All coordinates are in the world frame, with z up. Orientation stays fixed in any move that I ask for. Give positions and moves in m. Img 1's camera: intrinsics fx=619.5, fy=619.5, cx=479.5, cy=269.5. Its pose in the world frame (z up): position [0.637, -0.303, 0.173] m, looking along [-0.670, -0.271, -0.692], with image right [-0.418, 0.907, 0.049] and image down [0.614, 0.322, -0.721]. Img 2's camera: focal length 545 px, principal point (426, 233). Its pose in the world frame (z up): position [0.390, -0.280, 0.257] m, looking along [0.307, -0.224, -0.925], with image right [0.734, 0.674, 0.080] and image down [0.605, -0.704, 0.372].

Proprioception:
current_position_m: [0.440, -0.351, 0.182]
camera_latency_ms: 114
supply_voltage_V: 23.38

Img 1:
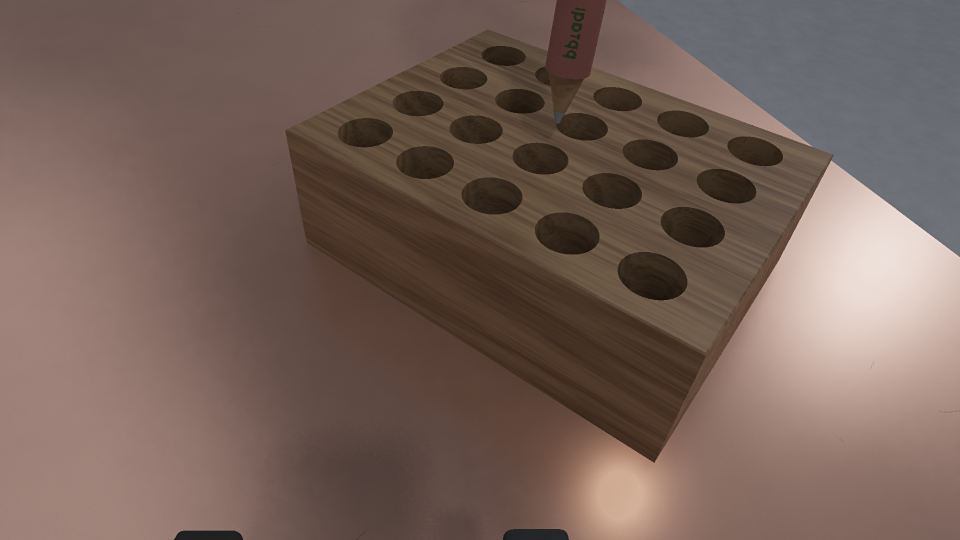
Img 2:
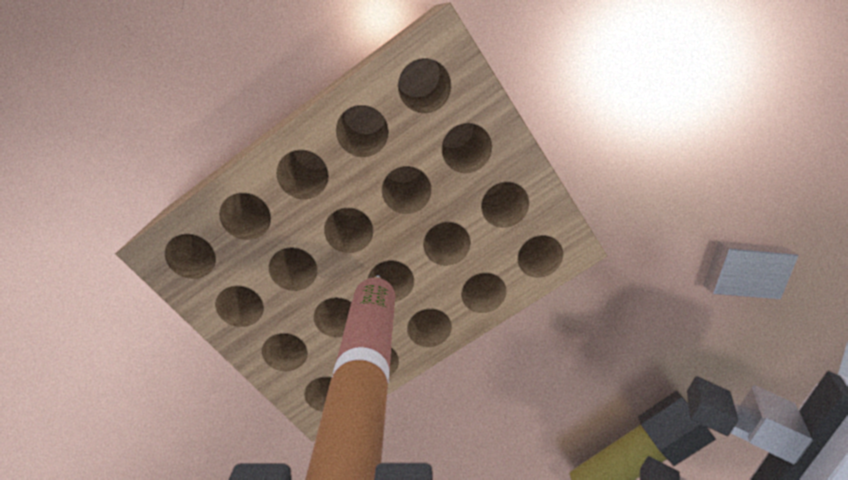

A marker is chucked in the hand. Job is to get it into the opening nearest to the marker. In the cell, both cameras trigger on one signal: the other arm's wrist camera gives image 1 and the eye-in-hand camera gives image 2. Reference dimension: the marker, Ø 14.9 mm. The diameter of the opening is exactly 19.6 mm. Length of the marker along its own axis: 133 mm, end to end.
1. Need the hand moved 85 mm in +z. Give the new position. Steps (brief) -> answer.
Now at [0.440, -0.351, 0.182]
Move by [0.000, 0.000, 0.085]
x: 0.440 + 0.000 = 0.440
y: -0.351 + 0.000 = -0.351
z: 0.182 + 0.085 = 0.267
Answer: [0.440, -0.351, 0.267]
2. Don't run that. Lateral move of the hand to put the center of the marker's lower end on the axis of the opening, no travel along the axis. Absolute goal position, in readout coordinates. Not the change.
[0.448, -0.353, 0.182]
